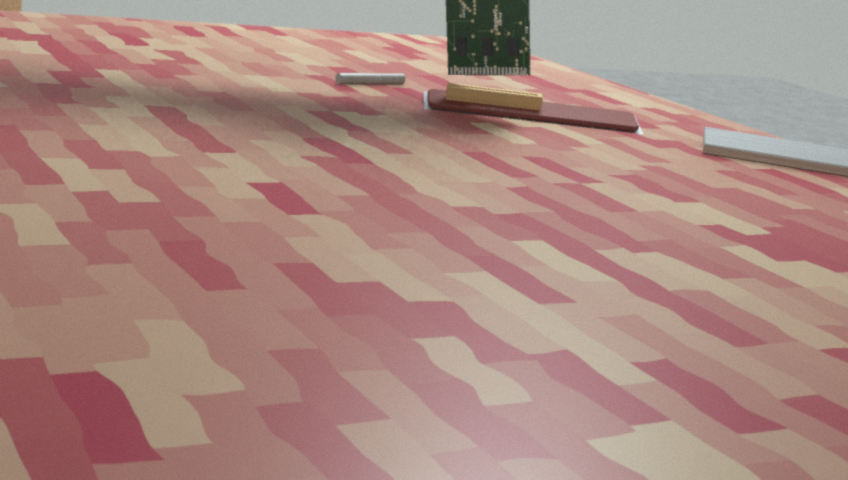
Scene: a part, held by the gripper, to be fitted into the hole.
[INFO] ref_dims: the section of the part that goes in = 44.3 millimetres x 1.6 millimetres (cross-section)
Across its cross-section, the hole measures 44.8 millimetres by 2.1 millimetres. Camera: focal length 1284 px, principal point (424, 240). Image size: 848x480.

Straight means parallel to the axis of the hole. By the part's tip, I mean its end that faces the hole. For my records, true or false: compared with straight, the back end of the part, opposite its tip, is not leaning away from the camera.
False

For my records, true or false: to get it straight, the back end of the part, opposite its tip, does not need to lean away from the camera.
True

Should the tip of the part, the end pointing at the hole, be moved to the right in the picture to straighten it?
No

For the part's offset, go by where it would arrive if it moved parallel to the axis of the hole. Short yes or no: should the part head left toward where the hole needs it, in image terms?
No
